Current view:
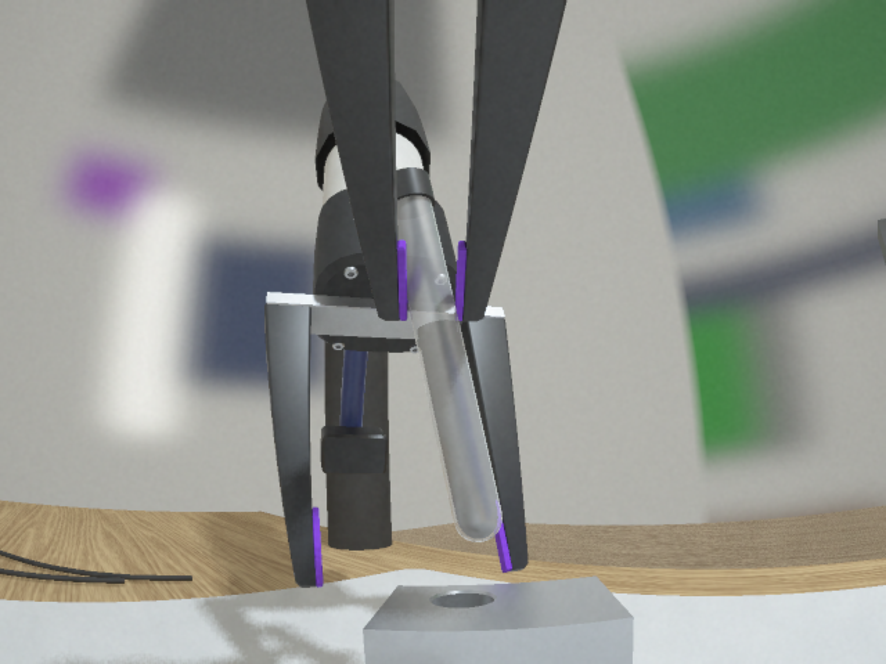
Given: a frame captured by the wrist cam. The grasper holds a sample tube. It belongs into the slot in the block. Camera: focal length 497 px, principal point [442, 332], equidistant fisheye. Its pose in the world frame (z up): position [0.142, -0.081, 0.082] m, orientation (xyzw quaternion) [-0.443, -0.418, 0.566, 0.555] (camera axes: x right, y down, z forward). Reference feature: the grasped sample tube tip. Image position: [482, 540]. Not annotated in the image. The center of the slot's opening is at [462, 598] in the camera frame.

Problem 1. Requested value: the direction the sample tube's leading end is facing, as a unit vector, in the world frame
[0.01, 0.17, -0.99]
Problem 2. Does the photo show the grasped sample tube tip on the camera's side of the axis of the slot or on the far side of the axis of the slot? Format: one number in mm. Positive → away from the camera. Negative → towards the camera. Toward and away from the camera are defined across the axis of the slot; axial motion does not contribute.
19.0
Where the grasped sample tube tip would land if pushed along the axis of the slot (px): [484, 578]
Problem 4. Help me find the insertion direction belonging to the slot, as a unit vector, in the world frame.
[0.00, 0.00, -1.00]
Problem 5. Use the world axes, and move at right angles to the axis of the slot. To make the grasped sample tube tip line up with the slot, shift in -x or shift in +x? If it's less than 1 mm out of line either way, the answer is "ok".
+x
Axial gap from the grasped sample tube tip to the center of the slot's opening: 10.2 mm
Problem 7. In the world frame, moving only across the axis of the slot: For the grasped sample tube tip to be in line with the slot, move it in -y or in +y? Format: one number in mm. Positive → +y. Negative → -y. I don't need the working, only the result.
-6.4
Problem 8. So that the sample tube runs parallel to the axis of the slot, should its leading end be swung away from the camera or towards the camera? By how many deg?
Away, 0.1°
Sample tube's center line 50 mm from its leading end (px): [442, 356]
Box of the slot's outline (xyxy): [431, 590, 493, 607]
